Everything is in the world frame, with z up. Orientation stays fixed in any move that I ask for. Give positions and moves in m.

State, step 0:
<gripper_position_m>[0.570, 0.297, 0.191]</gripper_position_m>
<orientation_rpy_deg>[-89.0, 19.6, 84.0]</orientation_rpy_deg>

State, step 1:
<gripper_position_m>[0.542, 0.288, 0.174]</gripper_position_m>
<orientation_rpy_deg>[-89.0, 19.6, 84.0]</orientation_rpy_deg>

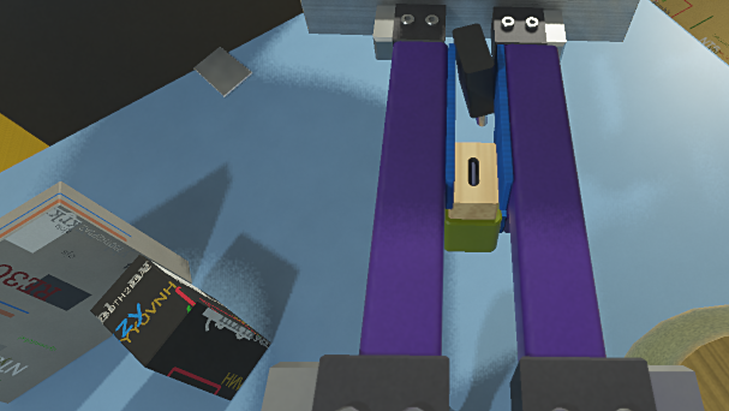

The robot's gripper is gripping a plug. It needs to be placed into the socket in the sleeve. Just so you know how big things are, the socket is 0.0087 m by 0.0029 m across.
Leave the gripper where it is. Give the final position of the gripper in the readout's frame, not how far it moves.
[0.542, 0.288, 0.174]
